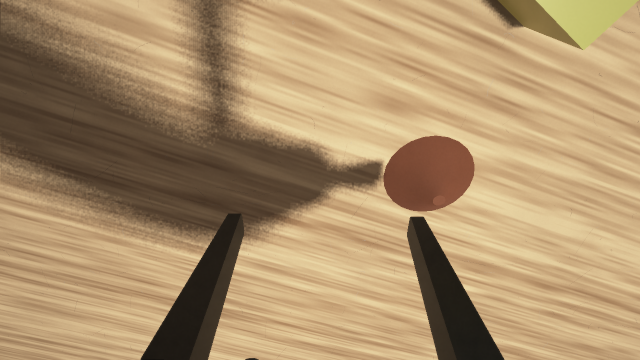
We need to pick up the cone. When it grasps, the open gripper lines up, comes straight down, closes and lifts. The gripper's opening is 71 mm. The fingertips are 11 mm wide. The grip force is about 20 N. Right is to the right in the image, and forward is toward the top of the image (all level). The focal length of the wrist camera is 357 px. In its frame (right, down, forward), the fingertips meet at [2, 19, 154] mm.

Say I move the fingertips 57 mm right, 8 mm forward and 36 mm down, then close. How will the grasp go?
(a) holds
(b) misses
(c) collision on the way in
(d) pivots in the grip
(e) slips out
b

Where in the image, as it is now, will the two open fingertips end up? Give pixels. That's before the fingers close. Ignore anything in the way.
[370, 165] and [513, 167]
